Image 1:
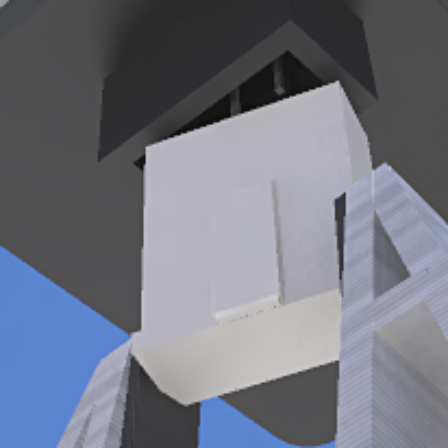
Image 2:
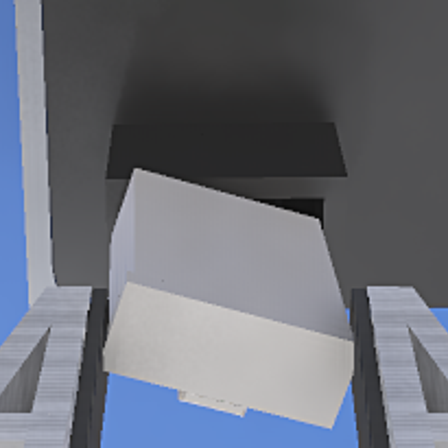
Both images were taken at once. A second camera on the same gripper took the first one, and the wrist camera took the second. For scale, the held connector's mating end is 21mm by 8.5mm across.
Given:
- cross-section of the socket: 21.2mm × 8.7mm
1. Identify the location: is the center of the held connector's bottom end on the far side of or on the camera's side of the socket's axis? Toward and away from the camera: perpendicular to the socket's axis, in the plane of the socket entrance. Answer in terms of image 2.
Camera's side
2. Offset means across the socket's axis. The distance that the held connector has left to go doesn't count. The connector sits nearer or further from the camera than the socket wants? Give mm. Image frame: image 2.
Nearer, 1.6 mm.
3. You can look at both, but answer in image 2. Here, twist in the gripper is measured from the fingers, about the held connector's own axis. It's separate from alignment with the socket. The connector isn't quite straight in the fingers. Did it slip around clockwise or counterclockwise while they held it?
It slipped around clockwise, 18 degrees.
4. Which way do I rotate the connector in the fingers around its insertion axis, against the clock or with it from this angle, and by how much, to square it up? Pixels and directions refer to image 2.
Against the clock, 18°
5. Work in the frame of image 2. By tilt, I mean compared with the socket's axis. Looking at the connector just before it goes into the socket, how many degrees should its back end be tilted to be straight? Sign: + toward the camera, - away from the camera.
-2°
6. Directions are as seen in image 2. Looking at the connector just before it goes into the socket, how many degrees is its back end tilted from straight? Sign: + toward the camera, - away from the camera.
+2°
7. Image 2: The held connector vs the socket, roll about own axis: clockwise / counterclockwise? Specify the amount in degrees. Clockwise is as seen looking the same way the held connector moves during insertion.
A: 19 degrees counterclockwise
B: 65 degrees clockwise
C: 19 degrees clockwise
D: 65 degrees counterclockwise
C
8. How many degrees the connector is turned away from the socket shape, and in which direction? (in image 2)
19° clockwise
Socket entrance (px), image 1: (236,132)
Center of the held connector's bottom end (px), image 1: (256,140)
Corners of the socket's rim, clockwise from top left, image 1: (132,163), (287,49), (343,100), (189,208)
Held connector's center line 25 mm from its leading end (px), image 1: (270,340)
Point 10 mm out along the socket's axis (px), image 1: (240,199)
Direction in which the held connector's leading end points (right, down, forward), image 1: [-0.05, -0.61, 0.79]
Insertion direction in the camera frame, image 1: [-0.06, -0.57, 0.82]
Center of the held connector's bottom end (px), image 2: (215,227)
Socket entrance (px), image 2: (226,235)
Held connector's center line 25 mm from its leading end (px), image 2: (230,353)
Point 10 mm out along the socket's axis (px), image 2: (229,284)
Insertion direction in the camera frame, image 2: [-0.03, -0.28, 0.96]
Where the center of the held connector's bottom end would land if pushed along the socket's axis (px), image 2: (215,222)
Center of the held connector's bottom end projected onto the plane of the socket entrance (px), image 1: (256,133)
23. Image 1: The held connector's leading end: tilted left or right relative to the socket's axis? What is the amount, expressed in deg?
0 degrees
